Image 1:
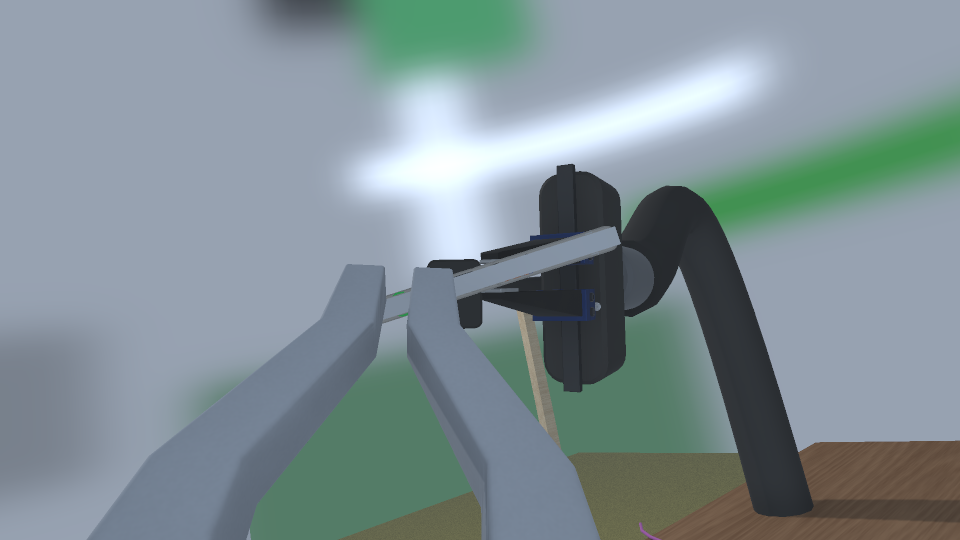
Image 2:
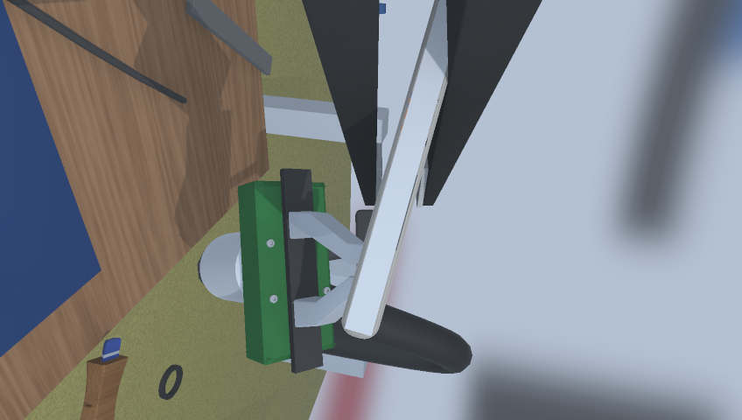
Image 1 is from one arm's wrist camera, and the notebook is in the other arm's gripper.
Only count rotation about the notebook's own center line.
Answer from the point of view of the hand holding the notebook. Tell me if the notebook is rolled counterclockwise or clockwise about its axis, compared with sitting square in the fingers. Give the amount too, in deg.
clockwise, 16 deg
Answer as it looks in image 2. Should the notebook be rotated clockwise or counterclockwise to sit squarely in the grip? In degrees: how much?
counterclockwise, 16 deg
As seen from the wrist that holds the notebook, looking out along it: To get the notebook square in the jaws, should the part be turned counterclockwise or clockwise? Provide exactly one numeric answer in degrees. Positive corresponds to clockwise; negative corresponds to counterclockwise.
-16
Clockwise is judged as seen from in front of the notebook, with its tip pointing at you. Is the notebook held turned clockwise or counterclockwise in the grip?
counterclockwise
